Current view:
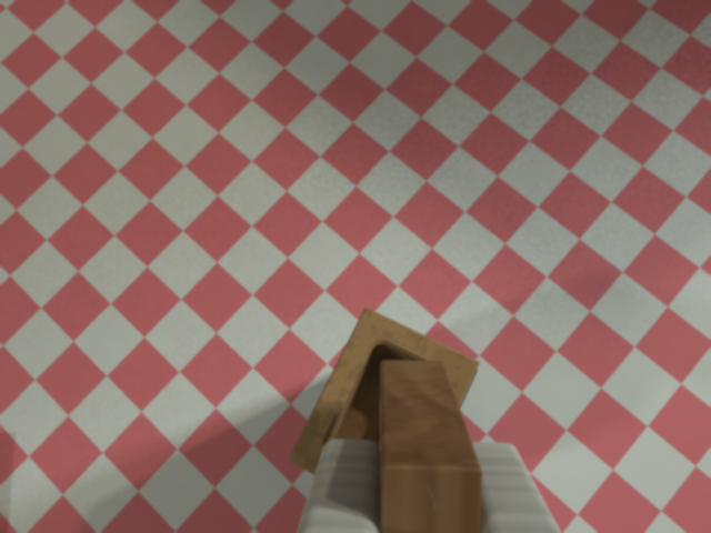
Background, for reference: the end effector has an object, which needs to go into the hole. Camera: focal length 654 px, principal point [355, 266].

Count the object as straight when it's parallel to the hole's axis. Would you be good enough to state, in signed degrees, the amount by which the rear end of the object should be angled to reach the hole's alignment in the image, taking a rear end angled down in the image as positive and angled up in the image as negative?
-23°

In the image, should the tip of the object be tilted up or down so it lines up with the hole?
down

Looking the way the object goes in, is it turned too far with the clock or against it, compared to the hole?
Against it

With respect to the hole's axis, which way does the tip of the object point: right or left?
left

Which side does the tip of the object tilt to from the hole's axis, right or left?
left

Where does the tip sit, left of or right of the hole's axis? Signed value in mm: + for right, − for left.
5

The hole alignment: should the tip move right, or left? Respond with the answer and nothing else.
left

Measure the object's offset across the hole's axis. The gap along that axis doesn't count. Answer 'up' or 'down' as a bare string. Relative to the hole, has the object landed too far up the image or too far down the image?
down

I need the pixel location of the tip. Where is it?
[411, 412]

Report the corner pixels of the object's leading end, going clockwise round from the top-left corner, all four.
[380, 359], [444, 360], [441, 465], [379, 463]

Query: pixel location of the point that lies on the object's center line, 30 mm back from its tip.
[422, 492]

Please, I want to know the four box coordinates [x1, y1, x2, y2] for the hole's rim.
[321, 339, 446, 486]

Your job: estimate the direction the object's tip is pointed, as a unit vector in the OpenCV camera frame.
[0.04, -0.13, 0.99]

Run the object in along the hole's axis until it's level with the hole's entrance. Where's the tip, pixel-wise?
[411, 414]

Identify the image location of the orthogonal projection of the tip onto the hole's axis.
[383, 408]

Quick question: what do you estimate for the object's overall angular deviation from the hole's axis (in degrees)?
23°
